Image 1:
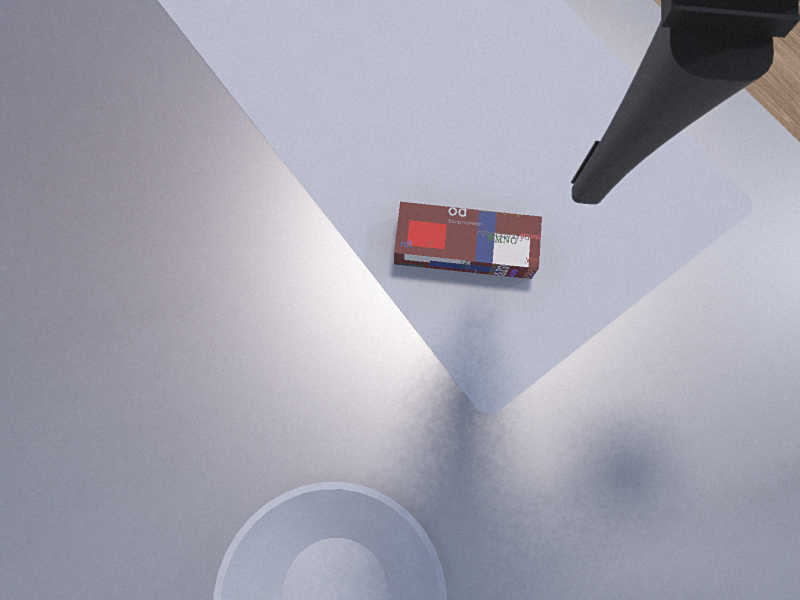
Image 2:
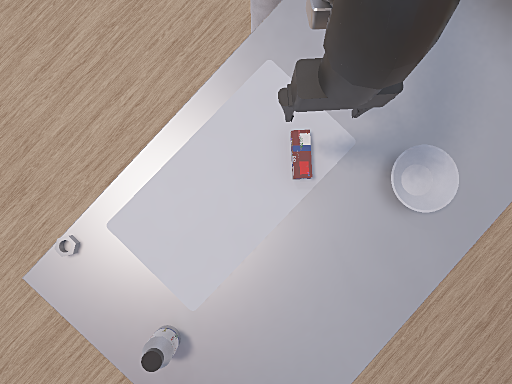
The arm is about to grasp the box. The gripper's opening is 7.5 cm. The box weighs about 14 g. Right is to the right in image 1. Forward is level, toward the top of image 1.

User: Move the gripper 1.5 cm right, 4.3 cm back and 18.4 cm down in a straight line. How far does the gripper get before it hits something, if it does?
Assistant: About 17.6 cm
